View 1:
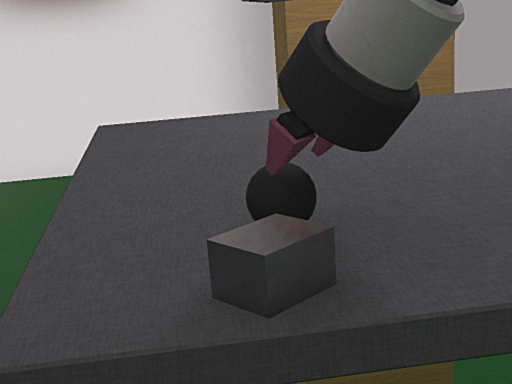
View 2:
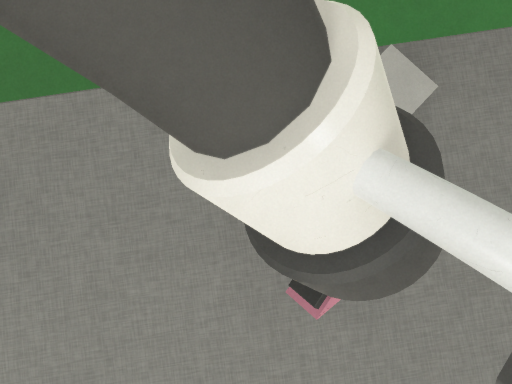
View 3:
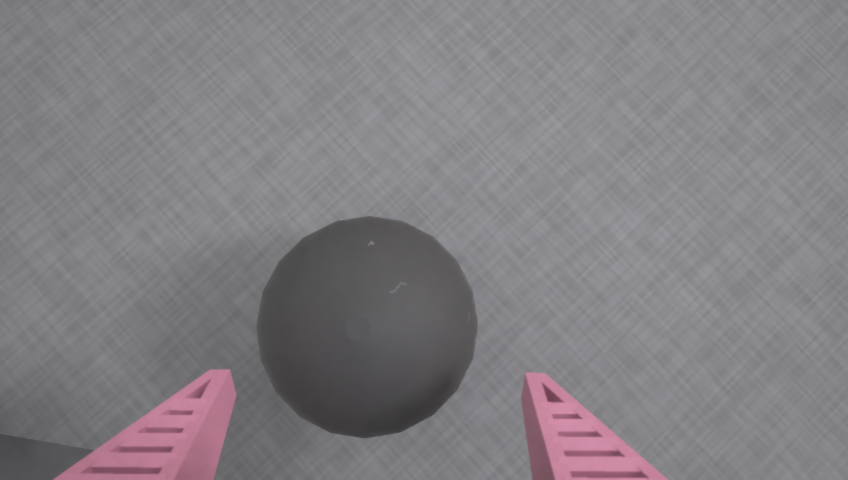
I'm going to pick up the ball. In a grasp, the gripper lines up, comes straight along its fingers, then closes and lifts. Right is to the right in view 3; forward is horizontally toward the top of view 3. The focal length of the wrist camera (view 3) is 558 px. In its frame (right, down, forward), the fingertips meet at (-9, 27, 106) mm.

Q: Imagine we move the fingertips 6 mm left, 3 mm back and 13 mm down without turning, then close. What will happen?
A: It slips out of the fingers as they lift.

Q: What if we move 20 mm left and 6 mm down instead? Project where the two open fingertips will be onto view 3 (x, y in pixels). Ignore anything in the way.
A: (142, 378) and (418, 381)

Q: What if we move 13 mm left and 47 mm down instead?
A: (241, 358) and (443, 360)
